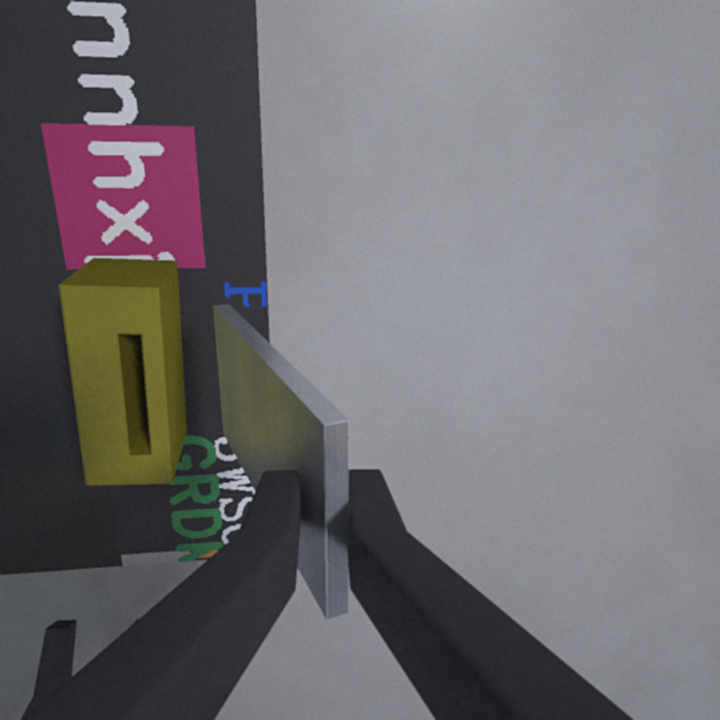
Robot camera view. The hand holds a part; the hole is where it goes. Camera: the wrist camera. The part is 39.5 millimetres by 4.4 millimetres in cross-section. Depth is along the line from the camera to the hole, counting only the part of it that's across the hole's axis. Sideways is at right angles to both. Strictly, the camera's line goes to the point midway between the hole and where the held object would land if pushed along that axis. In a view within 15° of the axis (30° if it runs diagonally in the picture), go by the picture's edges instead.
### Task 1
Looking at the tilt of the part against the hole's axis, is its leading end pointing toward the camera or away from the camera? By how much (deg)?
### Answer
10 degrees away

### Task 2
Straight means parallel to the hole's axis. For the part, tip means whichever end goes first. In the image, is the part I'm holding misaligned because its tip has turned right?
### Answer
No

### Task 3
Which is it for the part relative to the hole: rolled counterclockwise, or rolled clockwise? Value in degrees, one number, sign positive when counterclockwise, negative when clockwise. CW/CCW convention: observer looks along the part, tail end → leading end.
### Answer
2

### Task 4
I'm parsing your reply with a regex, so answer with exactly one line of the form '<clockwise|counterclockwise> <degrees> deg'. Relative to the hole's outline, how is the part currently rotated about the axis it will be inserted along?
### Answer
counterclockwise 2 deg

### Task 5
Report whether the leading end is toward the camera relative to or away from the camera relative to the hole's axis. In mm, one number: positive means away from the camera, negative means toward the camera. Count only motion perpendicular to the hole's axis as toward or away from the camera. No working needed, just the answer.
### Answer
-24

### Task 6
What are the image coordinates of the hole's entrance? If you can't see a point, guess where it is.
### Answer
(134, 398)

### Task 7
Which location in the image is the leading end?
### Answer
(225, 371)

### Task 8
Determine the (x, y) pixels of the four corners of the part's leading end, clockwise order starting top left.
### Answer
(212, 305), (228, 303), (237, 431), (223, 434)

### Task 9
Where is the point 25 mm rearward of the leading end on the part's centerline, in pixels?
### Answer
(249, 403)

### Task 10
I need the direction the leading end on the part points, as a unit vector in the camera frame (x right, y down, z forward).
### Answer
[-0.43, -0.31, 0.85]

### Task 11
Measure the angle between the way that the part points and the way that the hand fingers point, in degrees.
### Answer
23

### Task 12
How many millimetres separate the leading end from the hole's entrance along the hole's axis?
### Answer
12 mm

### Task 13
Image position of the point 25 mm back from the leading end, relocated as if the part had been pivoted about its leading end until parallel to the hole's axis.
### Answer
(218, 411)

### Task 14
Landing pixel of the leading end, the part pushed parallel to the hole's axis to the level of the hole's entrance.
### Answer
(228, 355)

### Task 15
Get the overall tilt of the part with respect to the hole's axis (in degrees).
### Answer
18
